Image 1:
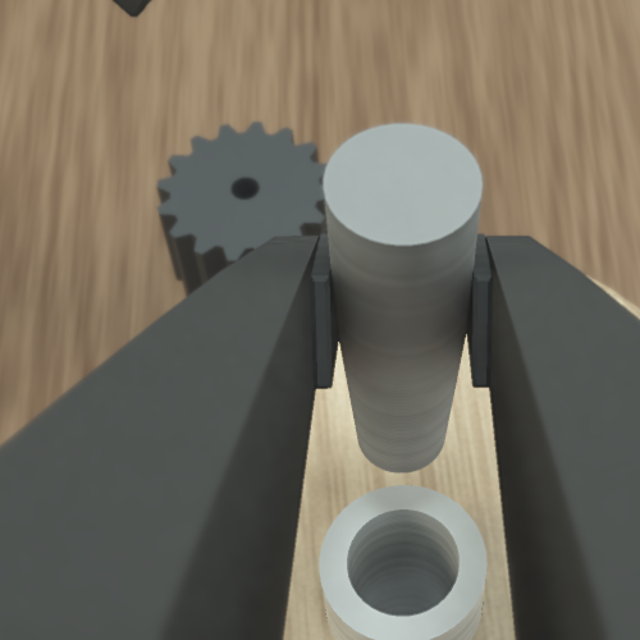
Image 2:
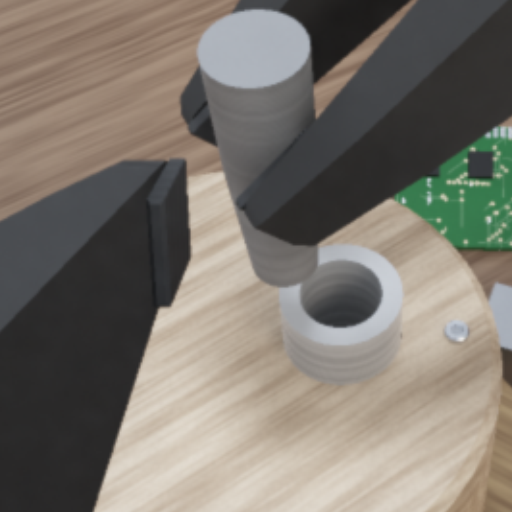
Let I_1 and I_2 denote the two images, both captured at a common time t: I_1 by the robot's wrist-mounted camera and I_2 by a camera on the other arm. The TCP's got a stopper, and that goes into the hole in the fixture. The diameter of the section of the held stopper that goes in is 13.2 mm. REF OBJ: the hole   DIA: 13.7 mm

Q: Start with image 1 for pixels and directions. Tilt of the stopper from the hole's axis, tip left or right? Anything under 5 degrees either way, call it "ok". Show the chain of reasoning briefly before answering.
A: Tip at (401, 433)
30 mm back along its center line: (402, 281)
If it were straight, that would be at (398, 289)
The difference has a component of 4.4 px right
At about 10.33 px/mm, that's 4.4 / 10.33 = 0.4 mm
Its top leans asin(0.4 / 30) = 1° that way, so its tip points left
Answer: ok
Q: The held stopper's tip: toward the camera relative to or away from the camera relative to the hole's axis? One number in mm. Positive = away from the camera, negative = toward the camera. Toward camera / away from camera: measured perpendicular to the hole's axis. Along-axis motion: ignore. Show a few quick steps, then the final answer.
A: Image 1: tip at (401, 433), hole at (403, 561)
Image 2: tip at (285, 260), hole at (341, 293)
Let g be the gap along the axis, d the offset away from image 1's camera, and s the offset to the right in image 1
s ≈ 0.1 mm
In image 1 it looks 14.4 mm out along the axis: 0.38 g + 0.93 d = 14.4
In image 2 it looks 5.4 mm out along the axis: 0.57 g - 0.39 d + 0.72 s = 5.4
Solving: g = 15.6 mm, d = 9.1 mm
Answer: 9.1
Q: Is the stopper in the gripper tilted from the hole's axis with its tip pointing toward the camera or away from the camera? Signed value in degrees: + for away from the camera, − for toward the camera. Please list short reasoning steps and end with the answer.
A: Tip at (401, 433)
30 mm back along its center line: (402, 281)
If it were straight, that would be at (398, 289)
The difference has a component of 8.0 px away from the camera
At about 8.56 px/mm, that's 8.0 / 8.56 = 0.9 mm
Its top leans asin(0.9 / 30) = 2° that way, so its tip points toward the camera
Answer: -2
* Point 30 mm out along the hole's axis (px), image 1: (400, 448)
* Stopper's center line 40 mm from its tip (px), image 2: (257, 75)
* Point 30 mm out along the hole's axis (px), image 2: (337, 175)
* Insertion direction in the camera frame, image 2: [-0.04, 0.64, 0.77]
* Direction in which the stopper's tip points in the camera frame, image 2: [0.00, 0.63, 0.77]
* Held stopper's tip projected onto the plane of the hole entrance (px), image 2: (290, 316)
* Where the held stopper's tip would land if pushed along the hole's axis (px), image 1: (402, 491)
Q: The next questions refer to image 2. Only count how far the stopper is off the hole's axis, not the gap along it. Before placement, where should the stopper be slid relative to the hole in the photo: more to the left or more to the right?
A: It should be slid more to the right.
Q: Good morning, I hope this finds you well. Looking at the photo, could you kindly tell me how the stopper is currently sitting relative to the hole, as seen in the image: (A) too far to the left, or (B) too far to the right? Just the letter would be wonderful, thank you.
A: A
